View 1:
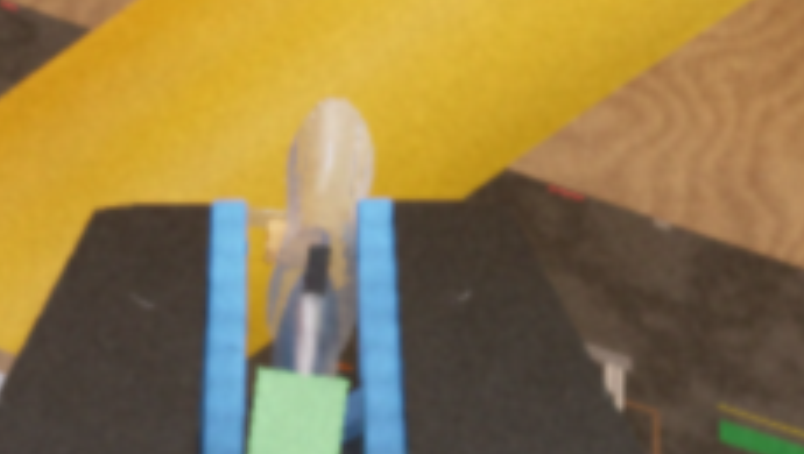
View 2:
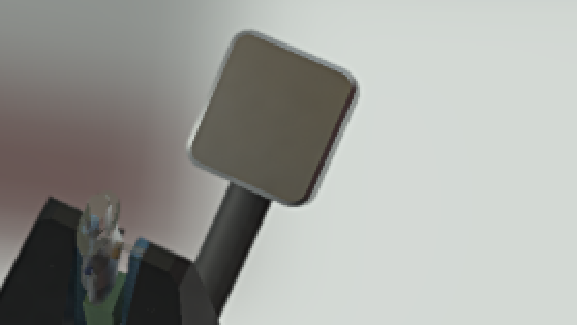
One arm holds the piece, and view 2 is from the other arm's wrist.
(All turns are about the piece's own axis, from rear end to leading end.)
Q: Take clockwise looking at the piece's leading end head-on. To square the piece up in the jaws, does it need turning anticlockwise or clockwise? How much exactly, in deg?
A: clockwise, 6°
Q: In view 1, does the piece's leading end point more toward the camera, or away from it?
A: away
